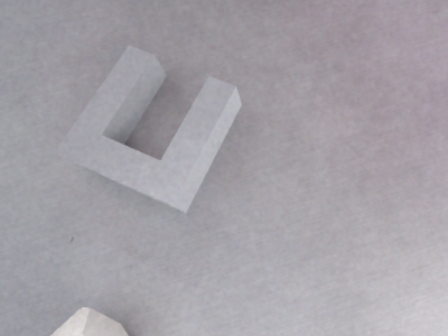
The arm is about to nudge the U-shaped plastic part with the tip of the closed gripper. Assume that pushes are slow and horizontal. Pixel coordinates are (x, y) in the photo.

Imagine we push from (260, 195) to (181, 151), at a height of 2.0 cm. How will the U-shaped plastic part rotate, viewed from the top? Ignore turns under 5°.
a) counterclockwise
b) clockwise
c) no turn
c
